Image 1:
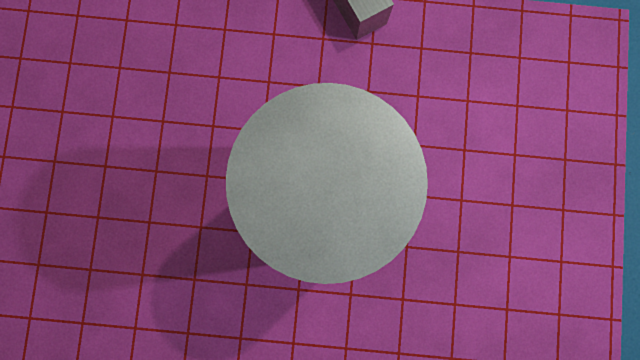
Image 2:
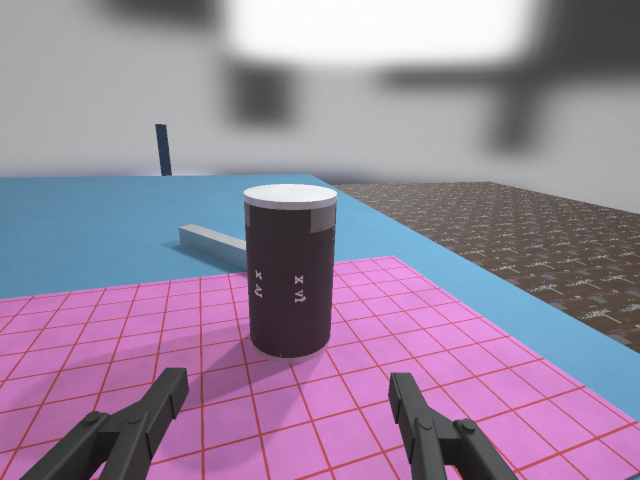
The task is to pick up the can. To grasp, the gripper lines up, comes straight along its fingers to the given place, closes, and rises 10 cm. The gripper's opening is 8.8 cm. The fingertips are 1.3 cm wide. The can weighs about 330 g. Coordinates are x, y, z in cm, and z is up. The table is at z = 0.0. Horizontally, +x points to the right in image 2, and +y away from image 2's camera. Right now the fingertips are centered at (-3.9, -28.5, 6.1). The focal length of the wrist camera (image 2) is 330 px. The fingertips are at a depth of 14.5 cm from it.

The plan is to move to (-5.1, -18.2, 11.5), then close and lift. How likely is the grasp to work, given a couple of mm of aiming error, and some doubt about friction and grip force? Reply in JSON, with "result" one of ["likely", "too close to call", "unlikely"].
{"result": "too close to call"}

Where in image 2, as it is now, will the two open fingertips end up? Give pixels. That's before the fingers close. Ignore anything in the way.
(220, 204) and (349, 208)
